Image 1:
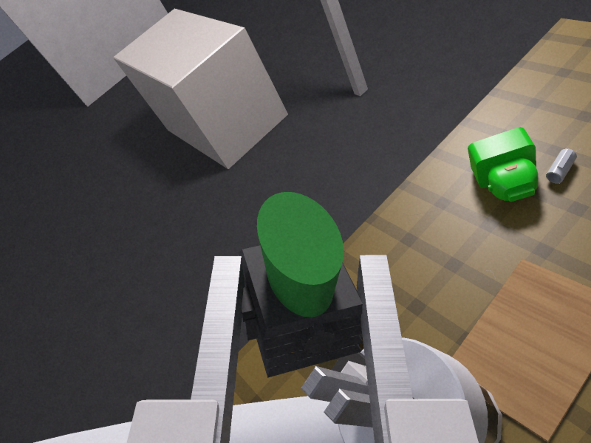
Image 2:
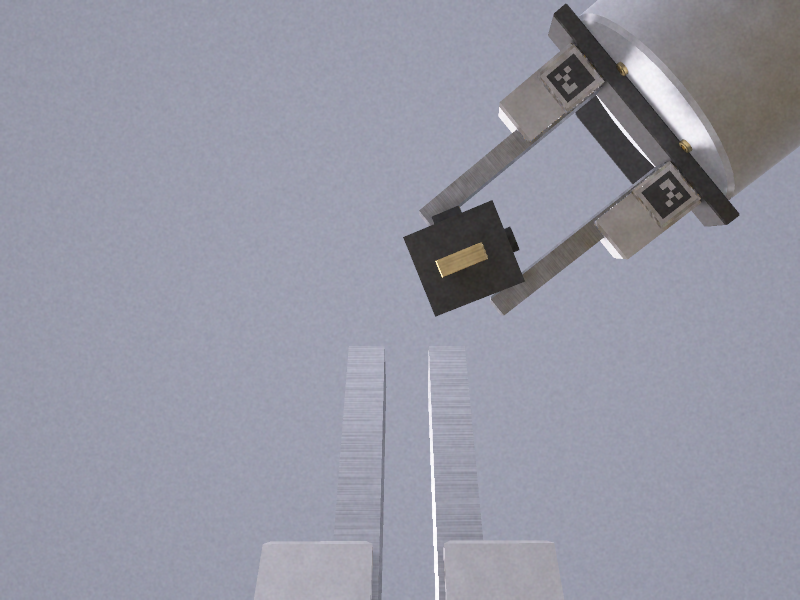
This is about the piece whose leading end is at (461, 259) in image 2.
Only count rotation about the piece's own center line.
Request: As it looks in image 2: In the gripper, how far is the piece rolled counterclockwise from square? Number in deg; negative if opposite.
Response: -17
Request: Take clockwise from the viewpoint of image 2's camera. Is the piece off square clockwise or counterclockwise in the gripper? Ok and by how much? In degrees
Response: 17° clockwise
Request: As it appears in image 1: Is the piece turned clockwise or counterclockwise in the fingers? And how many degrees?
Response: 17° counterclockwise
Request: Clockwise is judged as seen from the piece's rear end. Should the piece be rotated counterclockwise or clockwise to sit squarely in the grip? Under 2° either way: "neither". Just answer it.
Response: clockwise
